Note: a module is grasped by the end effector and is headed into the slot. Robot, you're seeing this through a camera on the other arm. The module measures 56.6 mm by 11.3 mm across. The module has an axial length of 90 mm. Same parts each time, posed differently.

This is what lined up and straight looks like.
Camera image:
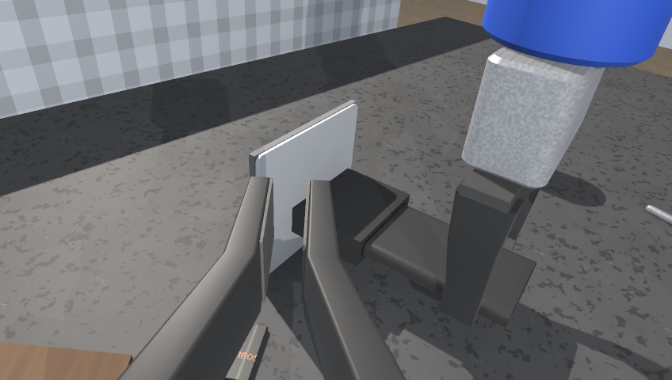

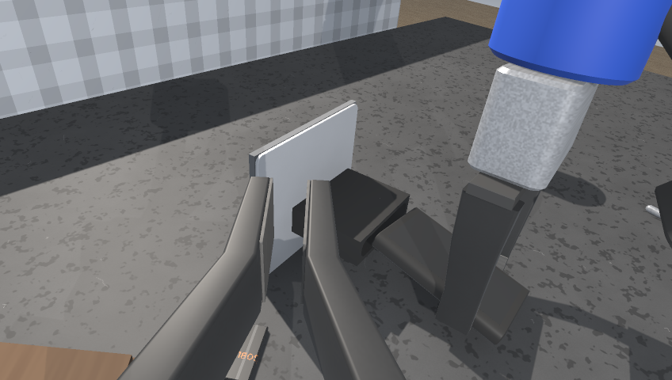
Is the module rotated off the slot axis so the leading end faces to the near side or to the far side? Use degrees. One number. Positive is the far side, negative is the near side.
-5

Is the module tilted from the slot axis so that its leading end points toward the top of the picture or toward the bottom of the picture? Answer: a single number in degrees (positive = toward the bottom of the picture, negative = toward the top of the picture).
-13

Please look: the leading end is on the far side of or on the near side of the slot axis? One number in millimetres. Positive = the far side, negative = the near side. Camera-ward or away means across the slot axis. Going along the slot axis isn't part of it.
5.4

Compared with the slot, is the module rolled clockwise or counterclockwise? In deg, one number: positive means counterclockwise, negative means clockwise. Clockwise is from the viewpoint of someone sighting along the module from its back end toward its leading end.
-8
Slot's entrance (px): (385, 228)
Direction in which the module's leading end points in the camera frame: [-0.74, -0.58, 0.35]

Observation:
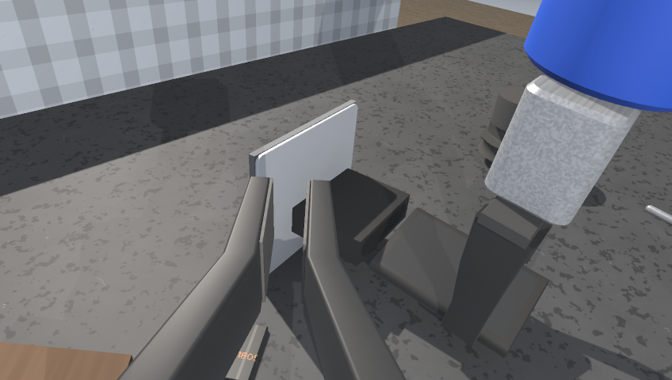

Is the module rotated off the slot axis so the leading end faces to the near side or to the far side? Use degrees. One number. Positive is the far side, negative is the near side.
0

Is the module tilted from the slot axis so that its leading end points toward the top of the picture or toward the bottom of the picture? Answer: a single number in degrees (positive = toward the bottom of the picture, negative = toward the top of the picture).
-5

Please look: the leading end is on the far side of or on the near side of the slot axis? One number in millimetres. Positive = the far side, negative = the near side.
-0.5

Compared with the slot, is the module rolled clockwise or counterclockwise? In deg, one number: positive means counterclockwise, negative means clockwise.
17
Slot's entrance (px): (385, 228)
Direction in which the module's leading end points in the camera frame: [-0.77, -0.45, 0.44]

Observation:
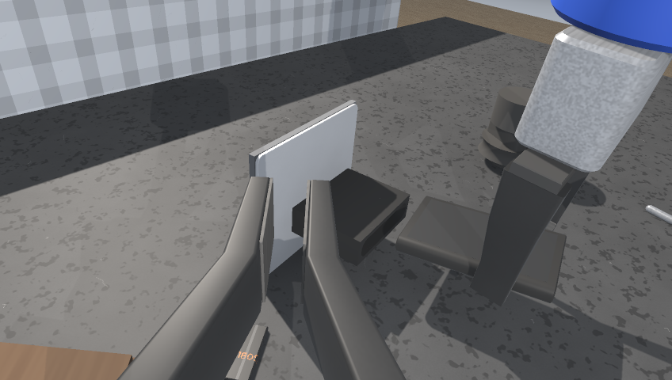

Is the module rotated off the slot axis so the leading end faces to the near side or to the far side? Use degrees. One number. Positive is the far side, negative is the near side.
-2

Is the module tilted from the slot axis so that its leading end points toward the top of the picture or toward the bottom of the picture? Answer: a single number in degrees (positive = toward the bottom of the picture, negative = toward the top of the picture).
7

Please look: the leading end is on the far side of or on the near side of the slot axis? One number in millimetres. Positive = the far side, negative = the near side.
6.1

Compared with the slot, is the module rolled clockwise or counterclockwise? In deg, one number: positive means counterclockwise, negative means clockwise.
2
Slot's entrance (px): (385, 228)
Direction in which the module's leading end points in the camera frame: [-0.88, -0.26, 0.40]

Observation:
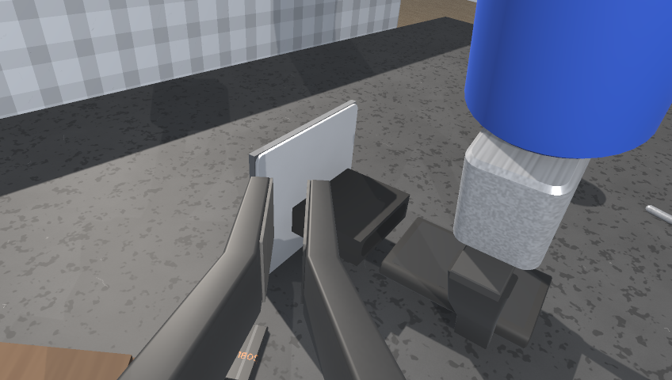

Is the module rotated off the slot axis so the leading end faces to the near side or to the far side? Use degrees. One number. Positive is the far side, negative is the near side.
-3

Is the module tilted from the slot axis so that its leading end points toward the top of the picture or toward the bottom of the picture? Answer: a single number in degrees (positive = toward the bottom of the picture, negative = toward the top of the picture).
0

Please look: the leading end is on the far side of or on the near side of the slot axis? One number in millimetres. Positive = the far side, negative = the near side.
4.5

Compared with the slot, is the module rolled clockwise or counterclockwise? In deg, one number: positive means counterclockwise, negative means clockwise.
4
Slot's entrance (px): (385, 228)
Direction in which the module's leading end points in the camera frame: [-0.84, -0.38, 0.39]

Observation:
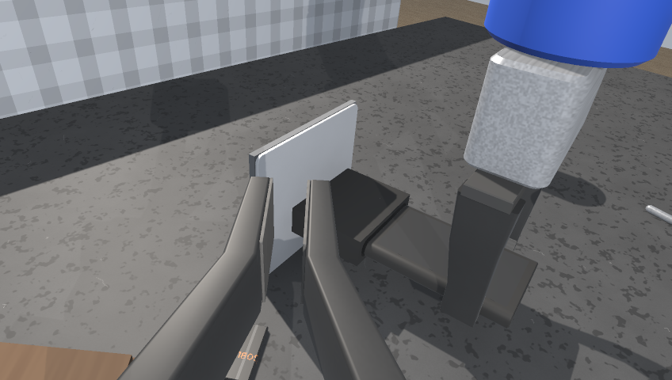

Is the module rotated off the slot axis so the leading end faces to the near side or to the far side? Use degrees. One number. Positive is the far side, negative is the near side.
0

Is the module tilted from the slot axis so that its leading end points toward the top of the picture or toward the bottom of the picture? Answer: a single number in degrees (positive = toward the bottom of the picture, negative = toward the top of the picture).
0

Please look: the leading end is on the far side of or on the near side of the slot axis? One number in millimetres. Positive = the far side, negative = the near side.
0.0

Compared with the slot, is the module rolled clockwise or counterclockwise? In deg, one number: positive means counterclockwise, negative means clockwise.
0
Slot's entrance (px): (385, 228)
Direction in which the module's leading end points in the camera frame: [-0.82, -0.37, 0.43]

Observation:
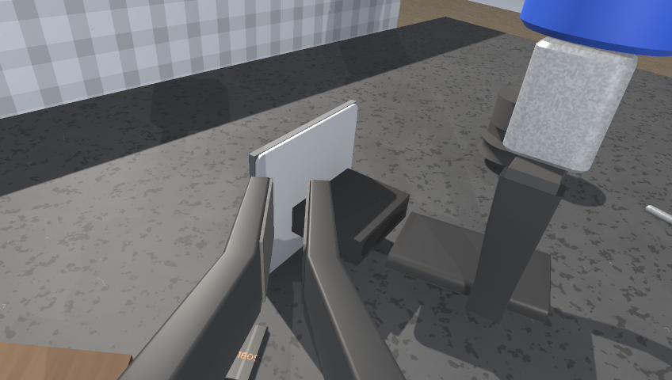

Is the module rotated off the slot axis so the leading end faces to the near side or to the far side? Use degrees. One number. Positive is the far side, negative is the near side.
-9

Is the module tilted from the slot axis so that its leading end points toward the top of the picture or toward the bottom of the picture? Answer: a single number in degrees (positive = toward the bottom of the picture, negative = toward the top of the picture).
7

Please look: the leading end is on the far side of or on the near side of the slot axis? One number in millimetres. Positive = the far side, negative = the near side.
-3.3

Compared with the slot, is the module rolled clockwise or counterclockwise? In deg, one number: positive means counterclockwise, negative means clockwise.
-3
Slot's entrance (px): (385, 228)
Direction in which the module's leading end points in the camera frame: [-0.91, -0.28, 0.29]

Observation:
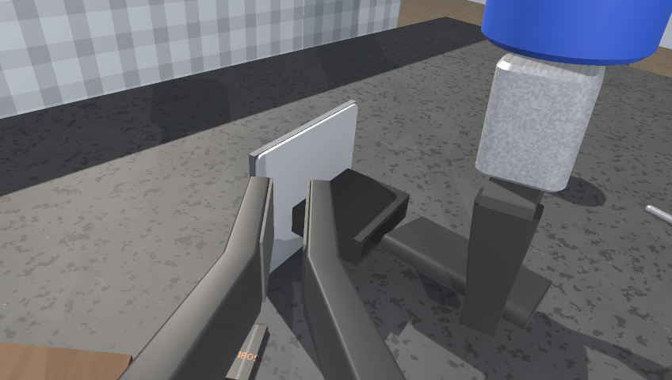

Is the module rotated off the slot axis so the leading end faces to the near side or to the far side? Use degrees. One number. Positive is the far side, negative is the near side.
3

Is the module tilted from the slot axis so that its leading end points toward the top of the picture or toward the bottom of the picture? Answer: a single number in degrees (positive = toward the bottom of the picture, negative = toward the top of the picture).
-3

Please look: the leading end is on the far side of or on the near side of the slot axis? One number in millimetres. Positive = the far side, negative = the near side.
3.2

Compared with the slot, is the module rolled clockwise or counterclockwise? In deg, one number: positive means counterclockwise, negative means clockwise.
-15
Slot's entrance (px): (385, 228)
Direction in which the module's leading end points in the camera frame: [-0.77, -0.41, 0.49]
